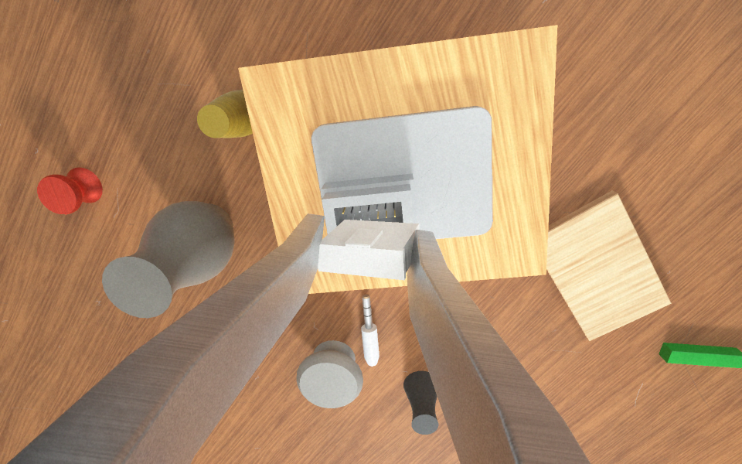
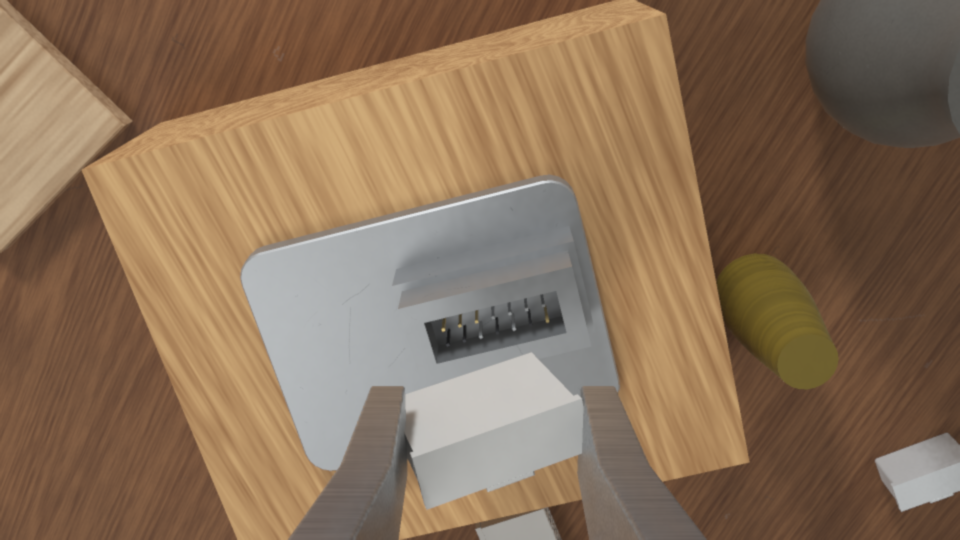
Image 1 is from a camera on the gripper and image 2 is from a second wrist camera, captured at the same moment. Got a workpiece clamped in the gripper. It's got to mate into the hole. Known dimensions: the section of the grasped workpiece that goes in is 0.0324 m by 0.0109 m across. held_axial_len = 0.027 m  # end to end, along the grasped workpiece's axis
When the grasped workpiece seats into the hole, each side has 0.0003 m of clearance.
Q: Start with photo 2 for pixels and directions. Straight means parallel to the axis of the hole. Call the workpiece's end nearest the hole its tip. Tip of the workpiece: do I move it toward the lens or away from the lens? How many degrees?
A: Toward the lens, 4°

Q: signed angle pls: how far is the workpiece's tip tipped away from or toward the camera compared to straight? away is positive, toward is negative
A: +4°

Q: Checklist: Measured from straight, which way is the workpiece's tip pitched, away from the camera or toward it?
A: The tip is pitched 4° away from the camera.

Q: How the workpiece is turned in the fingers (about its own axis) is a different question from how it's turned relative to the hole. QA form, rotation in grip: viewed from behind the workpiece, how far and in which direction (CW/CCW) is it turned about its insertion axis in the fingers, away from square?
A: 13° CCW

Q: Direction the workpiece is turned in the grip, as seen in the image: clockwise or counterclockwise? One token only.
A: counterclockwise

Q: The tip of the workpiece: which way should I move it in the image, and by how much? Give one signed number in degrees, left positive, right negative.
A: -17°

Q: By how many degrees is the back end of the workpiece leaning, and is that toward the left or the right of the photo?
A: 17°, toward the right.

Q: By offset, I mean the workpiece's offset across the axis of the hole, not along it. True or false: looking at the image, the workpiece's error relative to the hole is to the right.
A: False

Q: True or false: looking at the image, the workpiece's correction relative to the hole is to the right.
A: True

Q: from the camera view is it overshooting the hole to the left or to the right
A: to the left

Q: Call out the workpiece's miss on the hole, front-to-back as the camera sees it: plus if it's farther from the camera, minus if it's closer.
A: +3.7 mm

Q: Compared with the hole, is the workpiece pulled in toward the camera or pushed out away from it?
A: Pushed out

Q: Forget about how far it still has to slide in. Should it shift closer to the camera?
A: Yes

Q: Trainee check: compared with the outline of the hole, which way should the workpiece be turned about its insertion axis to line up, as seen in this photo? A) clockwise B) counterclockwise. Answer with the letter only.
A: B

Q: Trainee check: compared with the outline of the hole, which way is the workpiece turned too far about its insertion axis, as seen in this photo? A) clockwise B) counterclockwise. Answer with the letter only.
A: A
